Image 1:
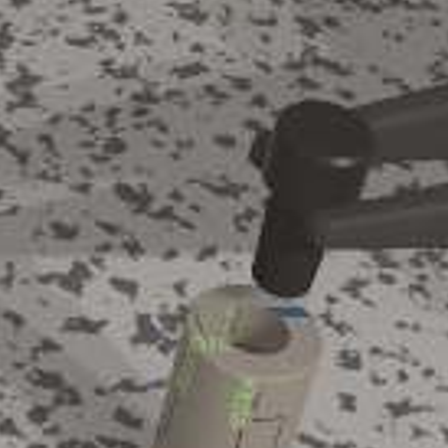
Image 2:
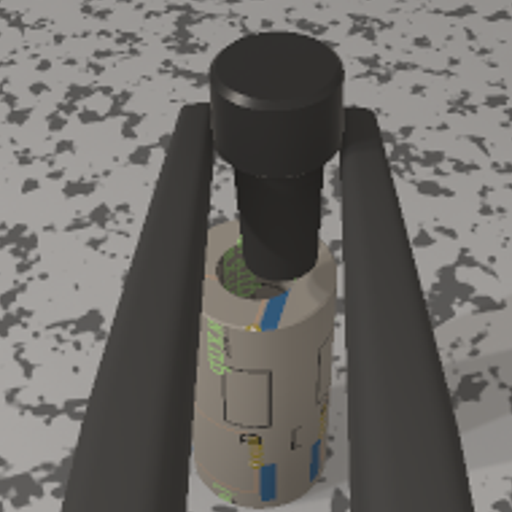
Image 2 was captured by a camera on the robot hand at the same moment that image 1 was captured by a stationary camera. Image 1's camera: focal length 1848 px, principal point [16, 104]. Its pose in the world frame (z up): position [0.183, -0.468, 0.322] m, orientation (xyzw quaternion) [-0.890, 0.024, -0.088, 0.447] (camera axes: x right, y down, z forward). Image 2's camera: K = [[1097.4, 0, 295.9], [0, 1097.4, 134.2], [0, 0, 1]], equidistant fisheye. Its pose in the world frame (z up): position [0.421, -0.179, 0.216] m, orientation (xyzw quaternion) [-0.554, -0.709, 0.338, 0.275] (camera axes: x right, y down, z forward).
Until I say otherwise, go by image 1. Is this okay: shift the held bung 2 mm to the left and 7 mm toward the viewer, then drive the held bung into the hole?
Yes. It's already straight, so go ahead.

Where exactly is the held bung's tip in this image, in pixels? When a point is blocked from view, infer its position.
[281, 277]

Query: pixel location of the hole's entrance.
[254, 329]

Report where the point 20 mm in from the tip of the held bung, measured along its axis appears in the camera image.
[305, 199]

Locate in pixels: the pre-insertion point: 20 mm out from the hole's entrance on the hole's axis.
[276, 252]

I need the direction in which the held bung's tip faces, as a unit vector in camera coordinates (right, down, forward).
[-0.14, 0.79, 0.60]

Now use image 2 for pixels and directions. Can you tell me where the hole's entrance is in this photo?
[257, 269]

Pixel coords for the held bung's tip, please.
[280, 254]

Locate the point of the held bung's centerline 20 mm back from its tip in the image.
[278, 159]

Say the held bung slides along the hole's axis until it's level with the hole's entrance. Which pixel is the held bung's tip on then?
[280, 294]

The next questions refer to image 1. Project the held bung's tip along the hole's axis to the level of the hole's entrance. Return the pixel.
[271, 311]

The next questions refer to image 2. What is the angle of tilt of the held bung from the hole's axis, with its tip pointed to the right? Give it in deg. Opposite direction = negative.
1.3

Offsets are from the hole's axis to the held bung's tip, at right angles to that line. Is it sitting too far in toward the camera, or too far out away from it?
Too far in toward the camera
